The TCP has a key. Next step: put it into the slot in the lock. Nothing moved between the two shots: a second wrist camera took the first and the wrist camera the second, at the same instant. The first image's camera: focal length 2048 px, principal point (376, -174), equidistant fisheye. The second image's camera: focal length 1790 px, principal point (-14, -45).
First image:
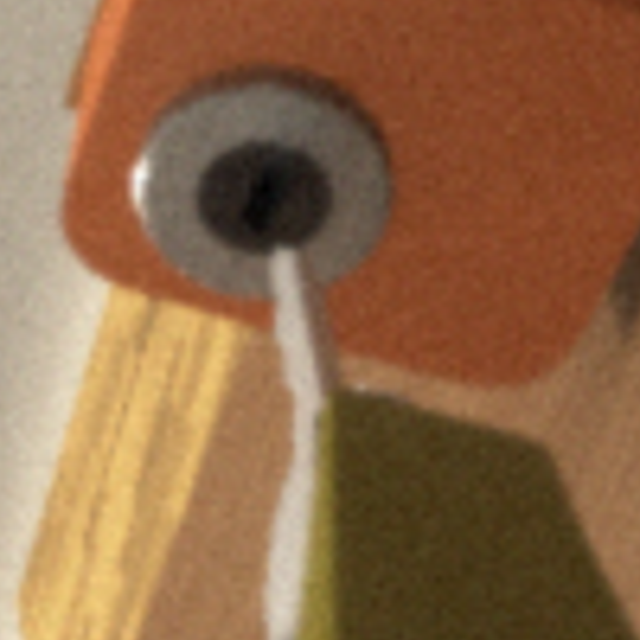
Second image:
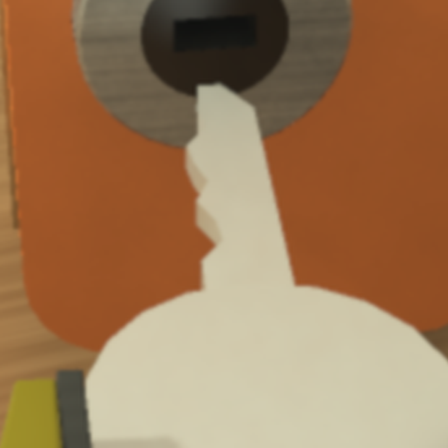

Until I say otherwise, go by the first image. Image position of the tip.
(286, 257)
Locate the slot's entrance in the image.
(264, 199)
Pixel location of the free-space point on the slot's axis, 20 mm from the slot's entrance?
(259, 339)
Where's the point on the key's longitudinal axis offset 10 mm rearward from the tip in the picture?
(301, 333)
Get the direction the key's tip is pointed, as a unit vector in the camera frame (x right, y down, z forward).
[-0.16, -0.45, 0.88]
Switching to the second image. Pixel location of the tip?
(209, 96)
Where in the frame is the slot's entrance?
(214, 33)
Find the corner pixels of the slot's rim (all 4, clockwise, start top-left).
(172, 19), (256, 13), (256, 46), (173, 51)
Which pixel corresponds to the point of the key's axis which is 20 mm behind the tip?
(244, 275)
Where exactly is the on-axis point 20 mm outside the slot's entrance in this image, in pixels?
(254, 162)
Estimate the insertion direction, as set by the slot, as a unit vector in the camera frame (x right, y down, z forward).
[-0.02, -0.41, 0.91]
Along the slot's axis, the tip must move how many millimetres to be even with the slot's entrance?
6 mm
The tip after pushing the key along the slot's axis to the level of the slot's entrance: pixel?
(199, 62)
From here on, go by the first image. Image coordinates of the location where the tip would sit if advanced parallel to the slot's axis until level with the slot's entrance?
(287, 219)
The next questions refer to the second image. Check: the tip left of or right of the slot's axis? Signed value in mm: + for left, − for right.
2
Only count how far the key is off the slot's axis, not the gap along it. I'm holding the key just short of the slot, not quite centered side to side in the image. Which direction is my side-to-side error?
Leftward.
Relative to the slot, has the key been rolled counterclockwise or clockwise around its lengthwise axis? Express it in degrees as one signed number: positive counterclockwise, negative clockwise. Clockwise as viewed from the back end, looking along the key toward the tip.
-0.7
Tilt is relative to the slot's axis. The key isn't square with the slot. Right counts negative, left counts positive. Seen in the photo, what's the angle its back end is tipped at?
2.9°
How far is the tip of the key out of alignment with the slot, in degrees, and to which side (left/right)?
2.9 degrees, right
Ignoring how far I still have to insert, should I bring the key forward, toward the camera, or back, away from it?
I should bring it forward.
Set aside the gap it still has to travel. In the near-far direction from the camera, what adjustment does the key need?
Move it nearer the camera.
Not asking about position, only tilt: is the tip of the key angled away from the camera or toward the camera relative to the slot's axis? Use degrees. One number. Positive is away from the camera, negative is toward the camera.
-8.2
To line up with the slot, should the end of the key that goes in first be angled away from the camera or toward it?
away
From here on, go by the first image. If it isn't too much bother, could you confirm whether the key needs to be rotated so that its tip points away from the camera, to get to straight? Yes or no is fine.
Yes
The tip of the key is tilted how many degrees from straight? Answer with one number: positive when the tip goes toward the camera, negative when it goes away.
+3.5°
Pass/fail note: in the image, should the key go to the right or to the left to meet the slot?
To the left
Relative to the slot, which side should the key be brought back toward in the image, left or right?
Left
